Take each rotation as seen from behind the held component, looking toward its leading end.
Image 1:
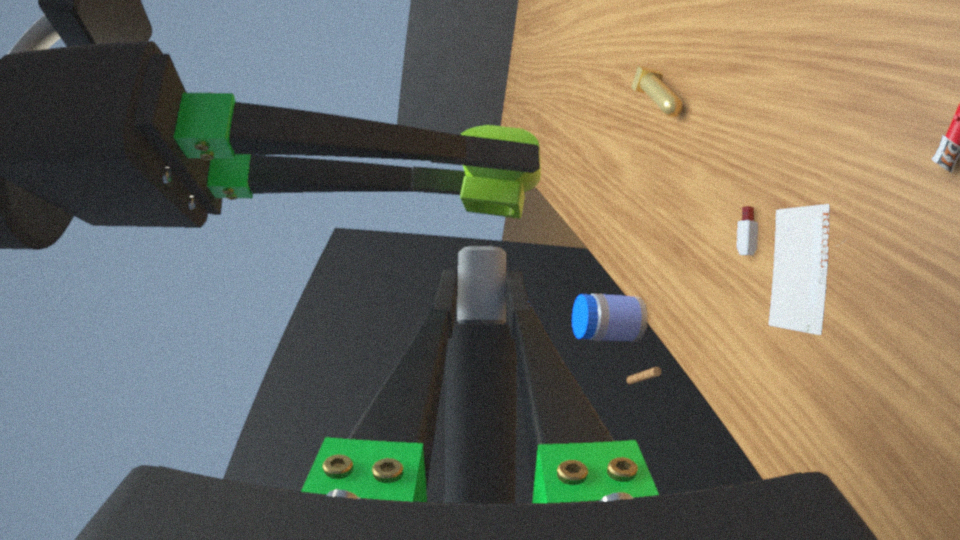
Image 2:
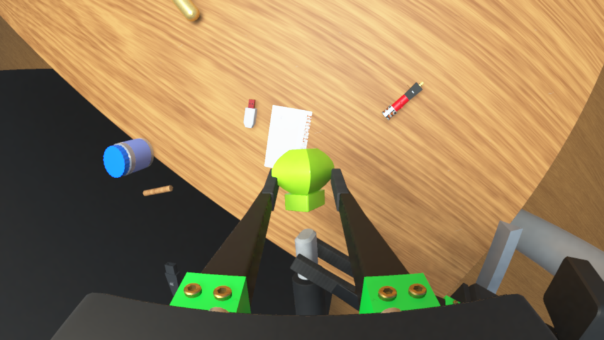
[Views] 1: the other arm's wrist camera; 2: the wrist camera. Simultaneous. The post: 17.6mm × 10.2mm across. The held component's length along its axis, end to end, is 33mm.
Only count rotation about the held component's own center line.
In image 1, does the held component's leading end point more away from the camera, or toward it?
toward
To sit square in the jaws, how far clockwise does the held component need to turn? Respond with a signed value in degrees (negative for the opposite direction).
-28.3
